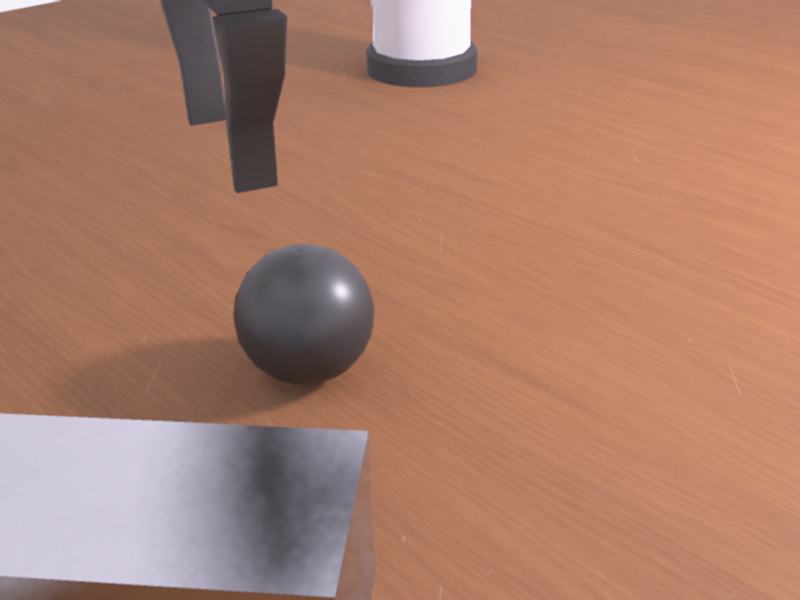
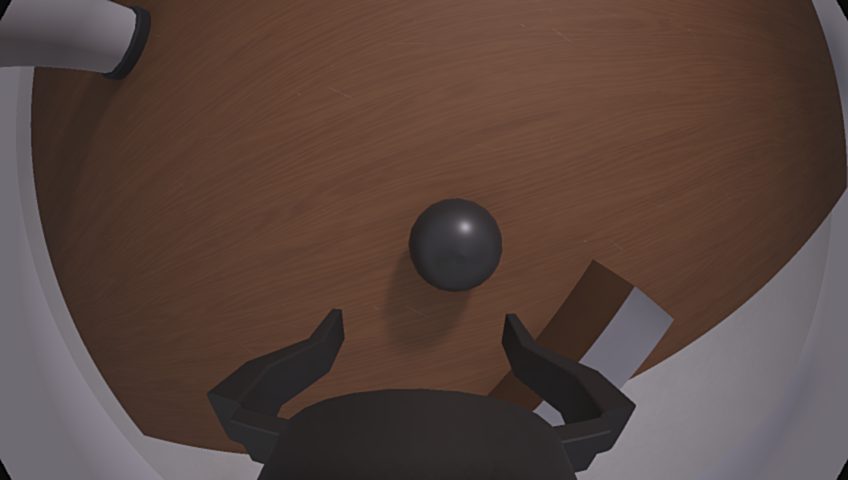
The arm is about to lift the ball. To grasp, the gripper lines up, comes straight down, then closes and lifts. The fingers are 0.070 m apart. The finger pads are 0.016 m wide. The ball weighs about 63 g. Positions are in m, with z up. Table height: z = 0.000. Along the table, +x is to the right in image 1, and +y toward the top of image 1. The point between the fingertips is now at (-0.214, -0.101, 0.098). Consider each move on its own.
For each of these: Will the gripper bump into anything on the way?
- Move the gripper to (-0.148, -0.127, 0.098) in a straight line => No.
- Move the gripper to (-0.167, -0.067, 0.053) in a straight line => No.
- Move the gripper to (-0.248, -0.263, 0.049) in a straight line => Yes.
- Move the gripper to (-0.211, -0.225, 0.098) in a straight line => No.
